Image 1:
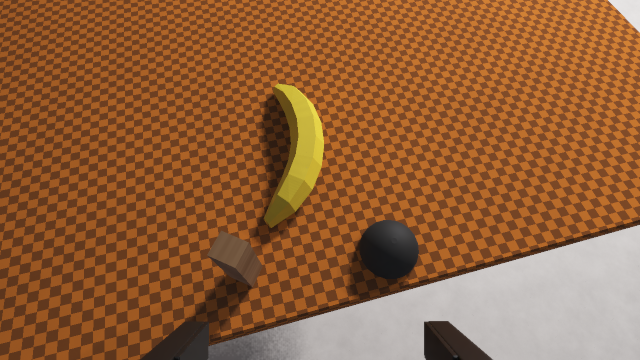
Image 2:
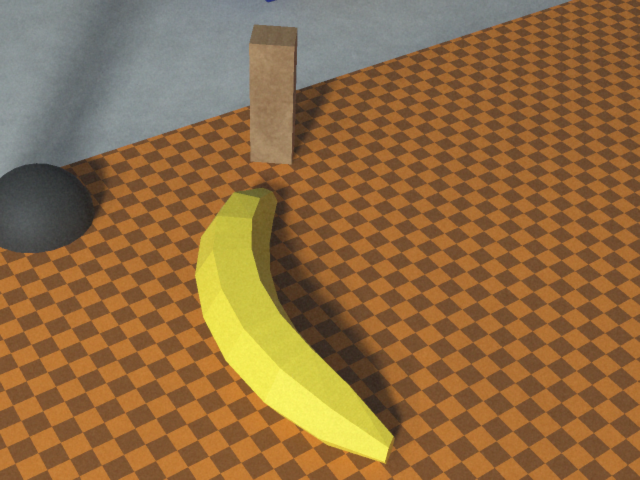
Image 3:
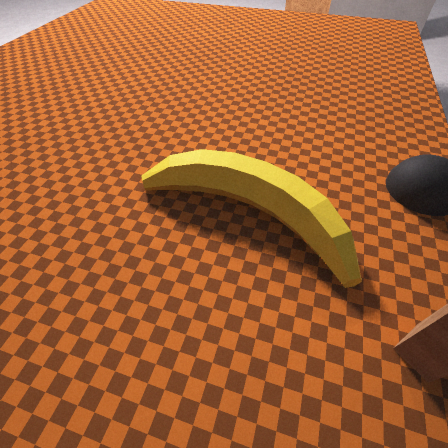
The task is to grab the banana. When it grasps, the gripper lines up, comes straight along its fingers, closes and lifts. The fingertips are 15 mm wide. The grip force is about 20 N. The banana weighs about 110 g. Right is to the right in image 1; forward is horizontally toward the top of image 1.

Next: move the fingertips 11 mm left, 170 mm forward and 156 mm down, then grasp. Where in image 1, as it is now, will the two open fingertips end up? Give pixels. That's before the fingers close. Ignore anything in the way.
[263, 166] and [349, 166]

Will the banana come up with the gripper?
Yes.

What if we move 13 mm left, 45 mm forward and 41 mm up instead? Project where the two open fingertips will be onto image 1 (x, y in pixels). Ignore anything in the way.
[161, 200] and [403, 201]

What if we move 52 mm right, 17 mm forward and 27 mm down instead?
[331, 305] and [506, 305]

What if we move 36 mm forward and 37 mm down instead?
[236, 271] and [397, 271]

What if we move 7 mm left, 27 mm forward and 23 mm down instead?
[216, 282] and [391, 282]

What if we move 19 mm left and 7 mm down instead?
[169, 340] and [375, 339]

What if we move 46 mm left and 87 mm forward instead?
[146, 157] and [315, 157]
